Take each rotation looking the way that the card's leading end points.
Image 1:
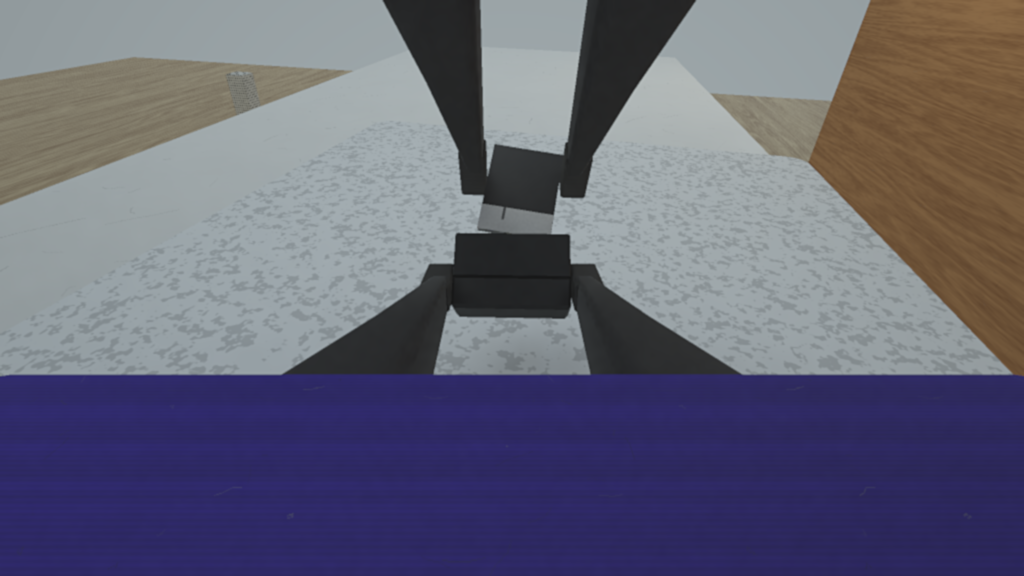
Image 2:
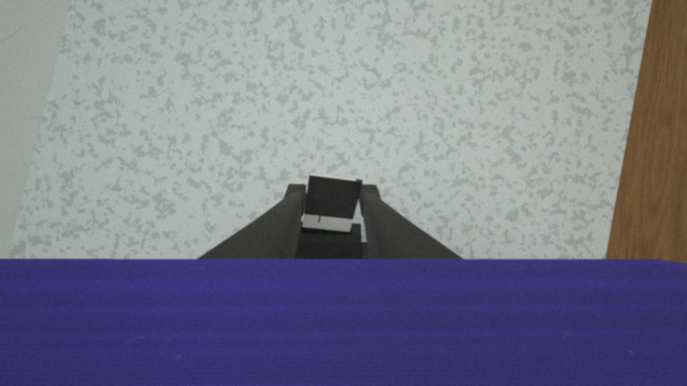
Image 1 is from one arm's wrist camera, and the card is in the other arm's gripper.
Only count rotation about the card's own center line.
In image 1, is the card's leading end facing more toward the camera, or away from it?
toward
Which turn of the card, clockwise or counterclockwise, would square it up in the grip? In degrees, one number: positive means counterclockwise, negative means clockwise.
0.0
